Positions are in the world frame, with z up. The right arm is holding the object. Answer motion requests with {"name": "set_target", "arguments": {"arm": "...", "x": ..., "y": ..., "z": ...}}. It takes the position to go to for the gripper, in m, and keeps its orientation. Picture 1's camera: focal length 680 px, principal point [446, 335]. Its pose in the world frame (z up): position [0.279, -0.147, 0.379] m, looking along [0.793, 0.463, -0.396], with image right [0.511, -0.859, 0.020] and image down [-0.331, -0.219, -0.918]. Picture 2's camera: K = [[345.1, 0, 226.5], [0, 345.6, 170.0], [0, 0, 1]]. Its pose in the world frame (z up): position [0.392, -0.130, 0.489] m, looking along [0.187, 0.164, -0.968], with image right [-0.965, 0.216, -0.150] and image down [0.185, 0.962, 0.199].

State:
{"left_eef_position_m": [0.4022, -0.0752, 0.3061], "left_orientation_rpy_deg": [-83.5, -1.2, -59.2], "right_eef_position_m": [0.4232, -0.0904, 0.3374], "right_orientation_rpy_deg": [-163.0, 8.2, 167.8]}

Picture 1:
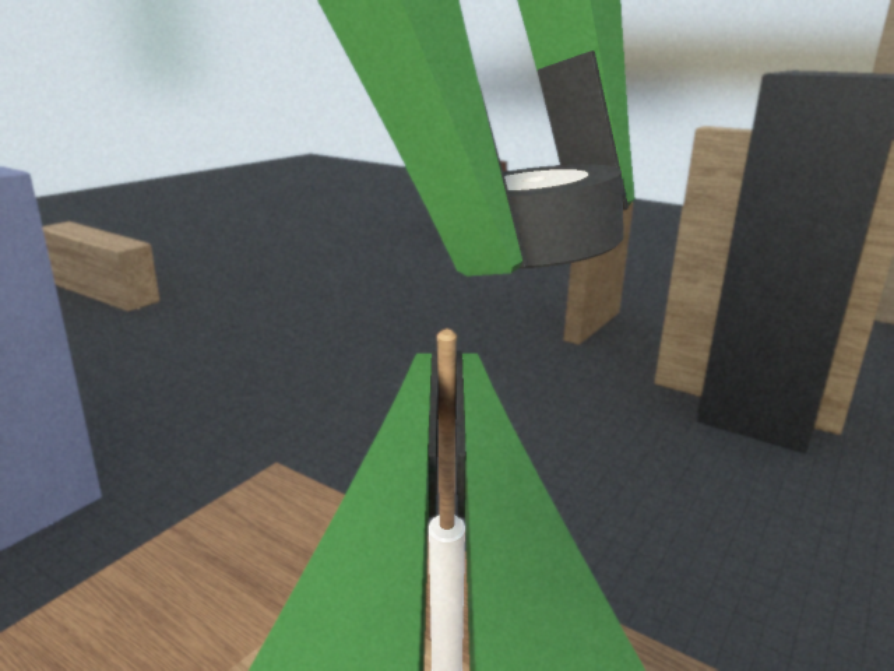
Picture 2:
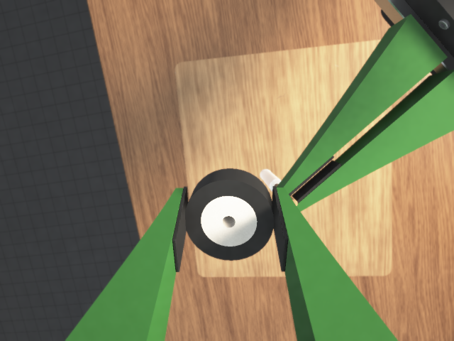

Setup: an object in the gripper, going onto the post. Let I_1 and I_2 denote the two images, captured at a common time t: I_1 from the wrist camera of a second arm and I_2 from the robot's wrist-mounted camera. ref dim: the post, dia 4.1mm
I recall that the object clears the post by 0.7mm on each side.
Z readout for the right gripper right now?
0.3374 m
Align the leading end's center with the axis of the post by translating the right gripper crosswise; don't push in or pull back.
{"name": "set_target", "arguments": {"arm": "right", "x": 0.3932, "y": -0.0831, "z": 0.3330}}
